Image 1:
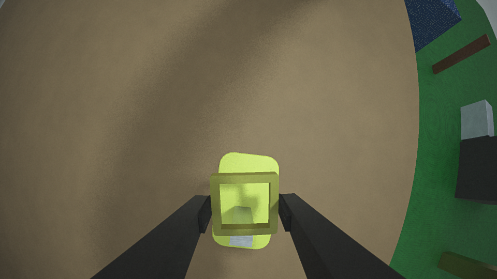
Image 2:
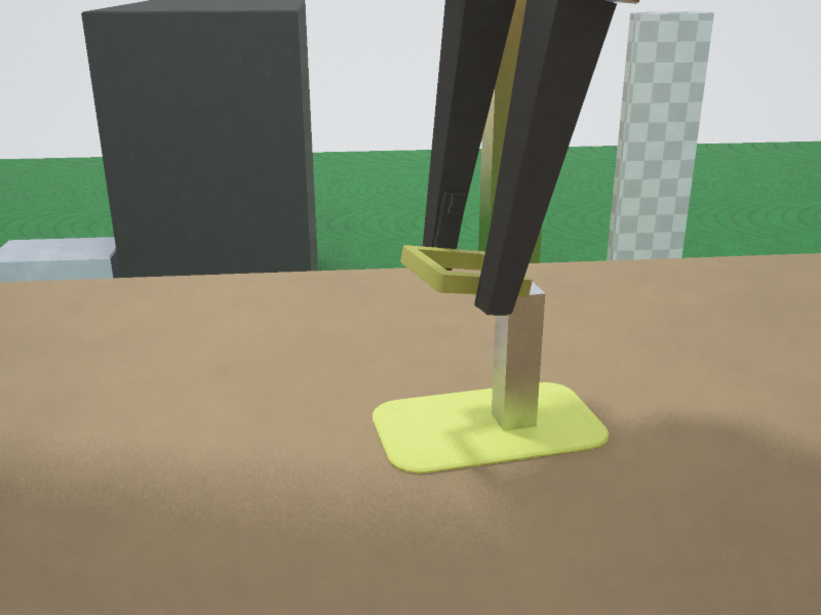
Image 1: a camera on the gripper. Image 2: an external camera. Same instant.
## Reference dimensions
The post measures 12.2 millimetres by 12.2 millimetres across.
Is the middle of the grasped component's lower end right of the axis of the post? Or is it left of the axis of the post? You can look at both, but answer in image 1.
Right
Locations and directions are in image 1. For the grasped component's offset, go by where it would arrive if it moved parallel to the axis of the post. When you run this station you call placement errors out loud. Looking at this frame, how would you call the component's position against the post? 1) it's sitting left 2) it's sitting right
2
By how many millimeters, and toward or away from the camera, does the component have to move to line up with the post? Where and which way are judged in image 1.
19.9 mm away from the camera.
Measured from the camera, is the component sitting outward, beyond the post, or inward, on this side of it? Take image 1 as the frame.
Inward
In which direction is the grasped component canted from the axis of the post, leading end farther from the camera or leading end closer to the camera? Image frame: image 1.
Closer
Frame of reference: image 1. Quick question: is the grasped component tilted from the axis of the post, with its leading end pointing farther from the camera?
No
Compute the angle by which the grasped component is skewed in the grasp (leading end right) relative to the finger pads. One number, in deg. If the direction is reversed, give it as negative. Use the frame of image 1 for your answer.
-2
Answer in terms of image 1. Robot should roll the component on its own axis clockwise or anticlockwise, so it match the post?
clockwise
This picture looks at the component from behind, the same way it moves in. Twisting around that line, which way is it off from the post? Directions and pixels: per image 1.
Counterclockwise.
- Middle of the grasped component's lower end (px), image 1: [244, 202]
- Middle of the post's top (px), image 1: [241, 236]
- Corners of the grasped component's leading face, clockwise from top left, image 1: [210, 172], [276, 171], [275, 228], [214, 230]
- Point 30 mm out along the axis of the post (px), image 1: [241, 261]
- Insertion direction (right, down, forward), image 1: [-0.03, 0.13, 0.99]
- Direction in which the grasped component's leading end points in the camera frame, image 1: [-0.06, -0.07, 1.00]
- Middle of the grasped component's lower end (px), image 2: [463, 279]
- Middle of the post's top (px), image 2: [520, 288]
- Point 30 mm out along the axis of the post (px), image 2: [525, 198]
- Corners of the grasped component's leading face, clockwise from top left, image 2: [398, 261], [484, 267], [530, 297], [438, 292]
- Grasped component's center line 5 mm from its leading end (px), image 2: [466, 264]
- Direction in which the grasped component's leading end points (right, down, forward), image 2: [-0.17, 0.94, 0.29]
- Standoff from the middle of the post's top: 0.0053 m
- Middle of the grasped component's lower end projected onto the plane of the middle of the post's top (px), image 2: [462, 294]
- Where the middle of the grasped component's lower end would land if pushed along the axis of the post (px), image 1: [244, 201]
